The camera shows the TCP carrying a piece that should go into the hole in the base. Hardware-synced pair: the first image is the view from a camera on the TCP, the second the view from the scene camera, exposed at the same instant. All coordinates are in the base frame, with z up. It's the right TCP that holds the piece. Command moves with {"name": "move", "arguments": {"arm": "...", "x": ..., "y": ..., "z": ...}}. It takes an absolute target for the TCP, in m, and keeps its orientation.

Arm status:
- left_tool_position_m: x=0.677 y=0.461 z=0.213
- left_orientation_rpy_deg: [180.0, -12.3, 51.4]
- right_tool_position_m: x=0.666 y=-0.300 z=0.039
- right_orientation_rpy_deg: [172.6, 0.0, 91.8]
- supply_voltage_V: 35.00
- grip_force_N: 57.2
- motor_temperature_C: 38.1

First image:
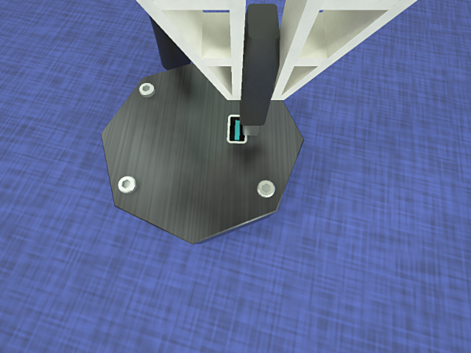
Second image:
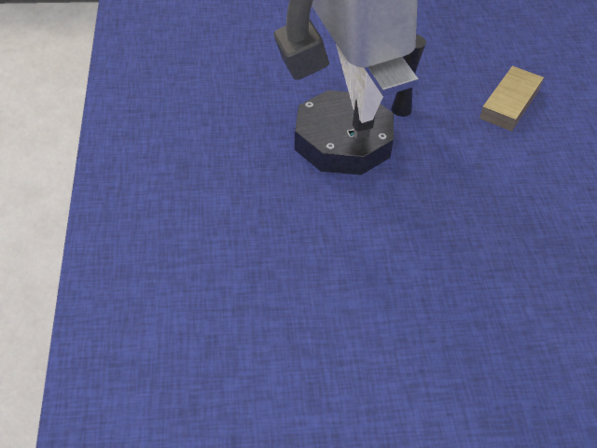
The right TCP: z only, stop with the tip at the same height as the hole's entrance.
{"name": "move", "arguments": {"arm": "right", "x": 0.666, "y": -0.300, "z": 0.039}}
